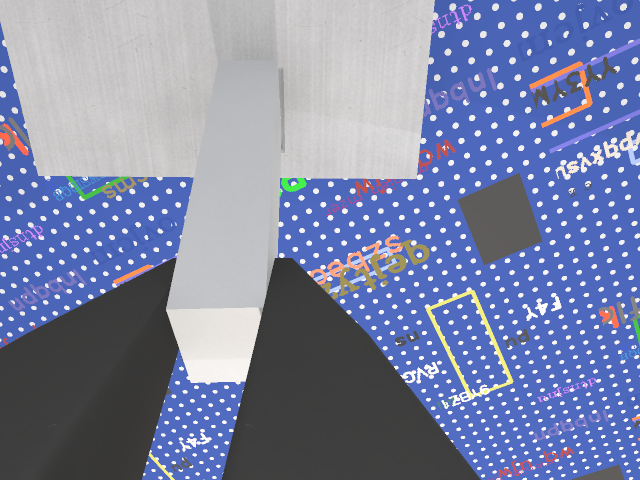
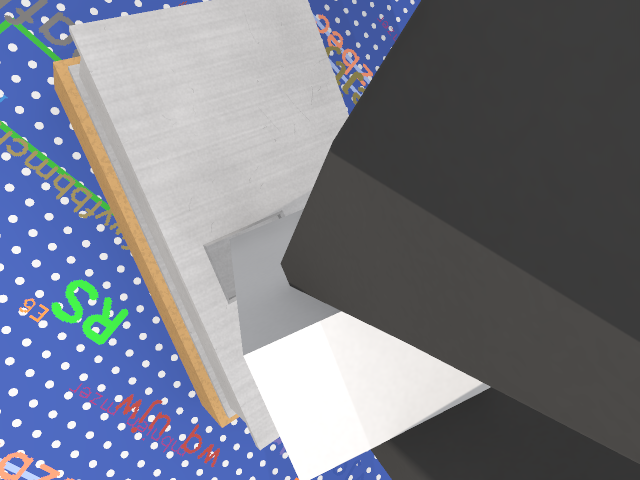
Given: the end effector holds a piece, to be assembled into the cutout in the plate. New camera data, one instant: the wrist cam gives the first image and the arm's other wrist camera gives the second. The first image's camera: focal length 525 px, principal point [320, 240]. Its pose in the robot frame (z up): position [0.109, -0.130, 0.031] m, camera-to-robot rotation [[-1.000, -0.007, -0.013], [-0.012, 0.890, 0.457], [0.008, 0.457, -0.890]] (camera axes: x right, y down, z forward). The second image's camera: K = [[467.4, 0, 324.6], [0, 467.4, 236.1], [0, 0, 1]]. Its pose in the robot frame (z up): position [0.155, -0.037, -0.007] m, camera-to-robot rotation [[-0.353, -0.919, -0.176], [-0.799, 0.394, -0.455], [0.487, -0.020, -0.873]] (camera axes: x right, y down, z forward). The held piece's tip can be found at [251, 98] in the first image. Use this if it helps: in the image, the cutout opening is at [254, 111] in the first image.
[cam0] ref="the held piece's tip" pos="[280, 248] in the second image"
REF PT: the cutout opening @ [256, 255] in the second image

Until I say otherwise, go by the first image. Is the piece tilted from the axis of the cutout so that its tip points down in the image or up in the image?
Up
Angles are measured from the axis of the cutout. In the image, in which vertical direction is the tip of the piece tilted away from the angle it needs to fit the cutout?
Up
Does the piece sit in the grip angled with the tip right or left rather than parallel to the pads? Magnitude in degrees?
2° left
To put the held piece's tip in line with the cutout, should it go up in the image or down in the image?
Down
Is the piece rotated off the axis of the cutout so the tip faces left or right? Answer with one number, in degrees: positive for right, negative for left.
-1
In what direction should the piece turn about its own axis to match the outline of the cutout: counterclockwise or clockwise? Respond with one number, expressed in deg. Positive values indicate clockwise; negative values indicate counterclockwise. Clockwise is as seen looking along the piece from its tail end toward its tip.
1
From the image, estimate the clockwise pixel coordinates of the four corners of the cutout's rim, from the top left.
[224, 70], [280, 70], [282, 150], [230, 149]
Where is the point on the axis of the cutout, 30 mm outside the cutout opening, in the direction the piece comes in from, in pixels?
[244, 135]
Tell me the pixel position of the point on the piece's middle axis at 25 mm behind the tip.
[247, 143]
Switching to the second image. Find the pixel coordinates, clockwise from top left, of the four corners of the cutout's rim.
[207, 246], [281, 213], [301, 264], [230, 300]
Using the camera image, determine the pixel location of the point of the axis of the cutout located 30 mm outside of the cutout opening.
[296, 257]
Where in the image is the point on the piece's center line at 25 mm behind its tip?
[291, 263]
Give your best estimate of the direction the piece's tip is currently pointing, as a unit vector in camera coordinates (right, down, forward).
[-0.21, -0.13, 0.97]
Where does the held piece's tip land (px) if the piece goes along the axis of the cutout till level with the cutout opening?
[271, 248]
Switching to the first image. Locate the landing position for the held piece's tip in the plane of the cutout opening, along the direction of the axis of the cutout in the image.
[254, 94]
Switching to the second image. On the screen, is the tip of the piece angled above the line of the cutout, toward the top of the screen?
Yes
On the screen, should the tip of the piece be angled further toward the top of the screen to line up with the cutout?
No
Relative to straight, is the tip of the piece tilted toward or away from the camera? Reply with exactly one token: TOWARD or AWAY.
AWAY
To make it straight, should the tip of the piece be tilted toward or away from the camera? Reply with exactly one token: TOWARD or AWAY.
TOWARD
